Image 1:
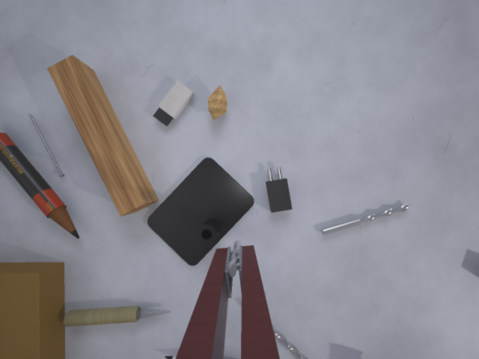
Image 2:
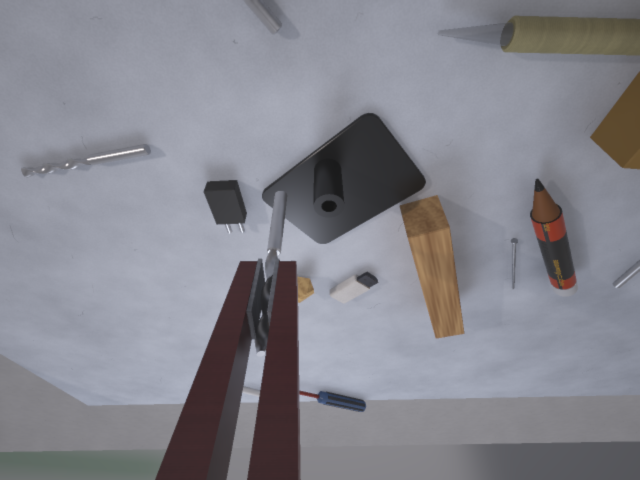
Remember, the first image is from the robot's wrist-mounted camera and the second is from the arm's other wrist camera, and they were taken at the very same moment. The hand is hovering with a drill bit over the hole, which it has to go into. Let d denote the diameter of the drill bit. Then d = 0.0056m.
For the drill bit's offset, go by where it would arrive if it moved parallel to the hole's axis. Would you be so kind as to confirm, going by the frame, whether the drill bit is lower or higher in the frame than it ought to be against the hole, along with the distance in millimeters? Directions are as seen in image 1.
Lower, 6.4 mm

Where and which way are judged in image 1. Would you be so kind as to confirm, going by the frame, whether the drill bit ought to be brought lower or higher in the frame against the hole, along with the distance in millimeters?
Higher, 6.4 mm

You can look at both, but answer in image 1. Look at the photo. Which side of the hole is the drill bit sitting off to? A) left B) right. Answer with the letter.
B

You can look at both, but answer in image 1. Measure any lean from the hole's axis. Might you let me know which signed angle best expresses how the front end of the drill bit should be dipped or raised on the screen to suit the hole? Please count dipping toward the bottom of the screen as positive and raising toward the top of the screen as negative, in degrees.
-5.1°

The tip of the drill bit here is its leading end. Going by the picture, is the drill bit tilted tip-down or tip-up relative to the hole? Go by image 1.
tip-down
